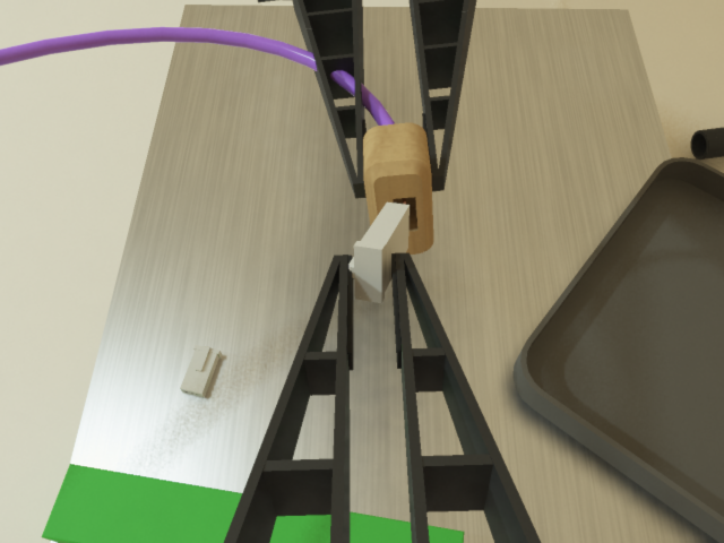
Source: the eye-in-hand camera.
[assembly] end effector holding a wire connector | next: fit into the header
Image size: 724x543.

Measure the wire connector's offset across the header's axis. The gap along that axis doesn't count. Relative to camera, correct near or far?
Far
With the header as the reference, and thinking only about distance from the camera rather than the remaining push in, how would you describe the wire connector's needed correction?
Further from the camera
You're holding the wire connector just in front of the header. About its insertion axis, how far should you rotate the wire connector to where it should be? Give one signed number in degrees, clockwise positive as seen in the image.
-3°
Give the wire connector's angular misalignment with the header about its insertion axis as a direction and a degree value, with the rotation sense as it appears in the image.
clockwise 3 deg
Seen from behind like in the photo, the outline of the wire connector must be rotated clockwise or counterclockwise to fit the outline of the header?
counterclockwise
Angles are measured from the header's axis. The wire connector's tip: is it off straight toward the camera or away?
Away, by 18°.
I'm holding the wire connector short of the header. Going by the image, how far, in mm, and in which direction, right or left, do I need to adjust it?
2 mm, right
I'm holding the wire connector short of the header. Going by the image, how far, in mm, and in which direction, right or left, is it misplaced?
2 mm, left
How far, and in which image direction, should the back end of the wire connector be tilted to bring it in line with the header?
17° to the right
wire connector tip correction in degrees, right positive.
-17
